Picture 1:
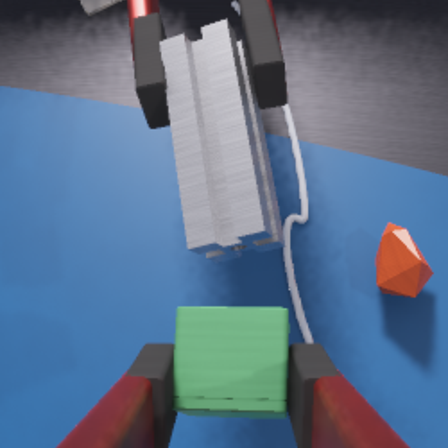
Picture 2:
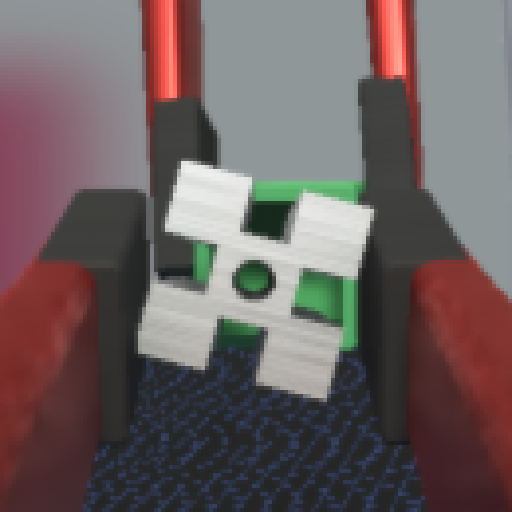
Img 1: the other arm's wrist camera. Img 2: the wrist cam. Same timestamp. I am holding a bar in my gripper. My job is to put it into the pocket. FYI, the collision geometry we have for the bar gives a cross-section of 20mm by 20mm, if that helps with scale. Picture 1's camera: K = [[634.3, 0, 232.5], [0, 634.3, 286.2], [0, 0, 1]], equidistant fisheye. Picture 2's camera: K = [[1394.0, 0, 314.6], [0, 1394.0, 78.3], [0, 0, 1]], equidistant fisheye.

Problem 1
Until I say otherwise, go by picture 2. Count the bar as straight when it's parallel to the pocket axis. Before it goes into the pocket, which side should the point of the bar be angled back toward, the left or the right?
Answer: It should be angled back toward the right.

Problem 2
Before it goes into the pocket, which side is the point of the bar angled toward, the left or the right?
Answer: It's angled toward the left.

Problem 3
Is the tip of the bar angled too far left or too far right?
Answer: Too far left

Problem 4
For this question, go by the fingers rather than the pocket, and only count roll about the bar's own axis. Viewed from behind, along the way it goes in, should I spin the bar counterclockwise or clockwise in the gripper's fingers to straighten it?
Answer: counterclockwise

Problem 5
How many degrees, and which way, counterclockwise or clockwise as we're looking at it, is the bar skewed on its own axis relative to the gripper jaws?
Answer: 14 degrees clockwise

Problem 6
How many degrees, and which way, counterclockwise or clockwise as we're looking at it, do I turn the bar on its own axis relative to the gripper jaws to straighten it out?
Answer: 14 degrees counterclockwise

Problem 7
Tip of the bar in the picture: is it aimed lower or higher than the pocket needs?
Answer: lower

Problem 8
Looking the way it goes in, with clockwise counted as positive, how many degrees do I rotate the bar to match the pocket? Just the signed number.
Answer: -14
